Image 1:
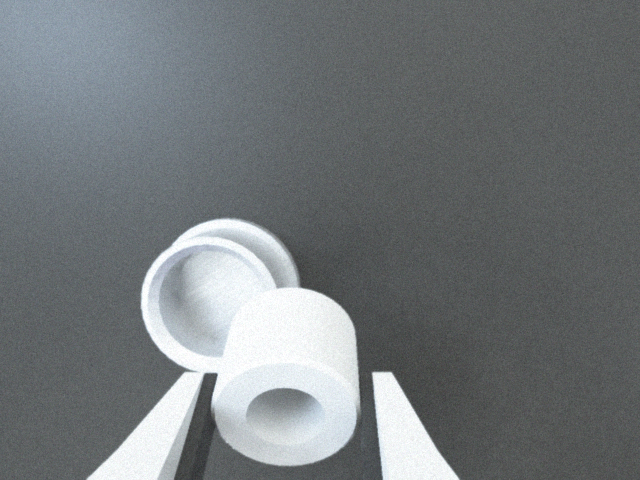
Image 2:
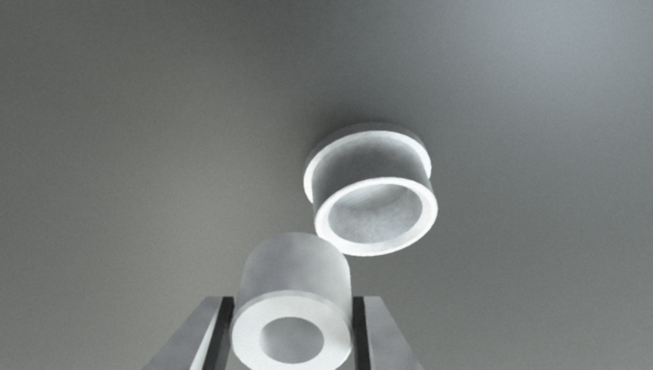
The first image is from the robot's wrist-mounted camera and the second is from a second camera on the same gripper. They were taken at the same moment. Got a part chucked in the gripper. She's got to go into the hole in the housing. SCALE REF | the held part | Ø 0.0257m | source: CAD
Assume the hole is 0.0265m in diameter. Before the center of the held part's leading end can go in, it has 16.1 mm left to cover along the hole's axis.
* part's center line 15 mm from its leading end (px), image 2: (293, 321)
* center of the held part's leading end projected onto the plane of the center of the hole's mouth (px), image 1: (303, 316)
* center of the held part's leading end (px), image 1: (292, 340)
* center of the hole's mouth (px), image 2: (376, 221)

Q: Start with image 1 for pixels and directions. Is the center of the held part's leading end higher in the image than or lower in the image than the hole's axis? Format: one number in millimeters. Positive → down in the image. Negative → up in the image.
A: 1.6

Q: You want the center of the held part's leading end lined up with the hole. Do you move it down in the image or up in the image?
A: up

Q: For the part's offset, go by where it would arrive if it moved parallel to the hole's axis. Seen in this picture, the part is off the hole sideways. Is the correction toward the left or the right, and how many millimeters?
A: Toward the left, 22.5 mm
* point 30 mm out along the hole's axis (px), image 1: (158, 354)

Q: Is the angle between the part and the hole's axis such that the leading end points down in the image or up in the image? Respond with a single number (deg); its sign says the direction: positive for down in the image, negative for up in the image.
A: -19

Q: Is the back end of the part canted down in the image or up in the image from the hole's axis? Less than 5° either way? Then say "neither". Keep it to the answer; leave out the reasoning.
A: down
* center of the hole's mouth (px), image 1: (209, 307)
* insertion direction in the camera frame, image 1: [0.09, -0.16, 0.98]
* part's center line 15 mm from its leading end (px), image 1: (287, 394)
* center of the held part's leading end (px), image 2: (297, 275)
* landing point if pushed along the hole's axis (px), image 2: (294, 223)

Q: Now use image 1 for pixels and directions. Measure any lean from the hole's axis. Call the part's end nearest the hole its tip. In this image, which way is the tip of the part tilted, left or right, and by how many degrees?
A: Left, 5 degrees

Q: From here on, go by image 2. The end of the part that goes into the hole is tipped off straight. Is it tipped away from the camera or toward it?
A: away

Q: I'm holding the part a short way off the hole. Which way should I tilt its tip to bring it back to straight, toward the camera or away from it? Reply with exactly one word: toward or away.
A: toward

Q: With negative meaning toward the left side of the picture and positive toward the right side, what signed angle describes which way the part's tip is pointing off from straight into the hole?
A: +3°

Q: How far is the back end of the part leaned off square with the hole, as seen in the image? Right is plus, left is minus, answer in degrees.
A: -3°
